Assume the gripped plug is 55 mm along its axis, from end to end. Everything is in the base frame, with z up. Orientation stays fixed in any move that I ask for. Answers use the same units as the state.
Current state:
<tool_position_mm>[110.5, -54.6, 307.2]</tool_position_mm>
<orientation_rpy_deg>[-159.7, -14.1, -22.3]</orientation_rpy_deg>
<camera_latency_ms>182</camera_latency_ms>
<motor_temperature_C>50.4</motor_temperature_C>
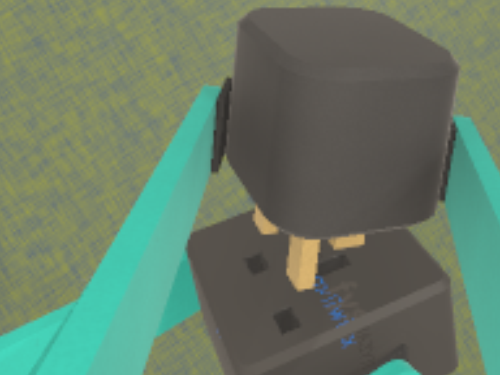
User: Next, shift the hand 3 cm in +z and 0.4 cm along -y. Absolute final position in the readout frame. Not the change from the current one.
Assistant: [110.5, -58.6, 337.2]
